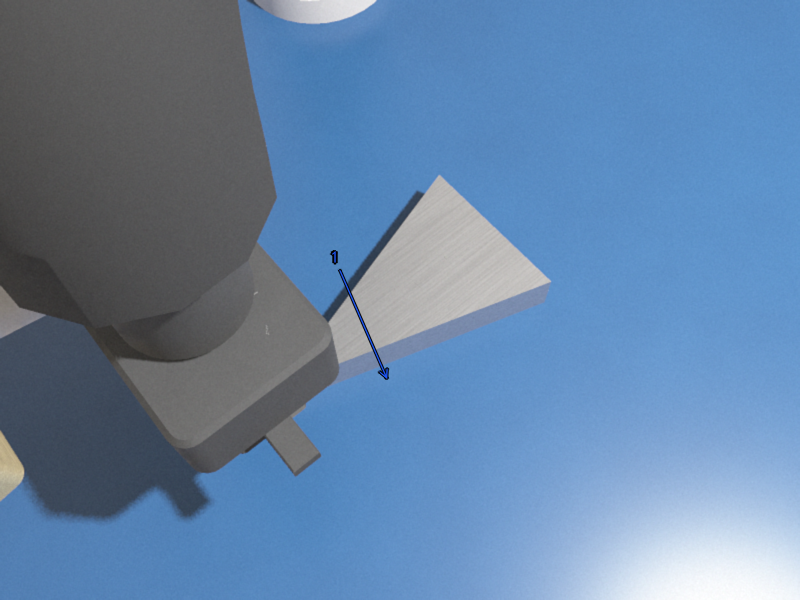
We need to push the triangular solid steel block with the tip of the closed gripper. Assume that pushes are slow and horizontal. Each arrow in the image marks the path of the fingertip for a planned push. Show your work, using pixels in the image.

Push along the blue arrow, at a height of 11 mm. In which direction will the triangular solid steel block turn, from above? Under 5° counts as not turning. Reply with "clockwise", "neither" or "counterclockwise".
Center of mass: (426, 286)
Path: (339, 270) to (386, 377)
Looking along the push, its line passes 34 mm right of the center of mass.
Pushing on the right turns it counterclockwise.
Answer: counterclockwise
